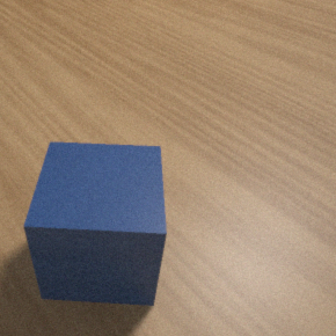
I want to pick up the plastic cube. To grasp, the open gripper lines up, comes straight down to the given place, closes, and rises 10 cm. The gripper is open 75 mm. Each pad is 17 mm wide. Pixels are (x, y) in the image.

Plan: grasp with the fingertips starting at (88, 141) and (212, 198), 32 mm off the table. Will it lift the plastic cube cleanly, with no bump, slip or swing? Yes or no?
No
